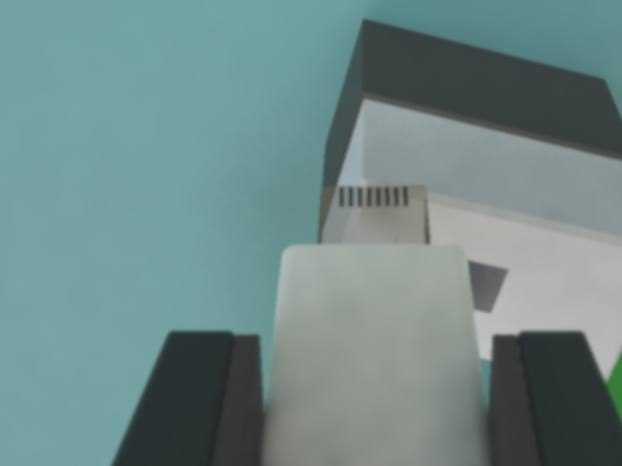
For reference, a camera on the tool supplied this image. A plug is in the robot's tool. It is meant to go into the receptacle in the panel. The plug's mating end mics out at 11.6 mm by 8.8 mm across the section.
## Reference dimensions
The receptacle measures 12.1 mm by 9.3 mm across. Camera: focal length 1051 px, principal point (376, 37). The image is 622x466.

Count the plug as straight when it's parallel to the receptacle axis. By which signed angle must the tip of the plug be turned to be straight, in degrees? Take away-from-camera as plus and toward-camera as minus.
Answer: +2°

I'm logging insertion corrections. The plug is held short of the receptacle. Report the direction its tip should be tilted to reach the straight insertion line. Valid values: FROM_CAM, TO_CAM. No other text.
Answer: FROM_CAM

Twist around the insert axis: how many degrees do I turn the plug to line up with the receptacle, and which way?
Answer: 16°, clockwise

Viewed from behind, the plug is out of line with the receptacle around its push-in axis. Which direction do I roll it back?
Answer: Clockwise

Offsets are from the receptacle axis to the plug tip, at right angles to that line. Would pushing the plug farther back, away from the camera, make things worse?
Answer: No

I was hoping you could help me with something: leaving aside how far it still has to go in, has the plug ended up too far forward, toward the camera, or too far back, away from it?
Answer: forward
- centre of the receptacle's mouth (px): (453, 281)
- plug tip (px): (373, 208)
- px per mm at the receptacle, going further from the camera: 6.6
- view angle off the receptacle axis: 39°
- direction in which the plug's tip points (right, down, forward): [-0.01, -0.45, 0.89]

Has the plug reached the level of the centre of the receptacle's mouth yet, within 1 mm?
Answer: no
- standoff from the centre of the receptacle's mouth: 4.8 mm
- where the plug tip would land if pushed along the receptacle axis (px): (373, 185)
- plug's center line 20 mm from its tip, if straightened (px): (373, 330)
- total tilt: 2°
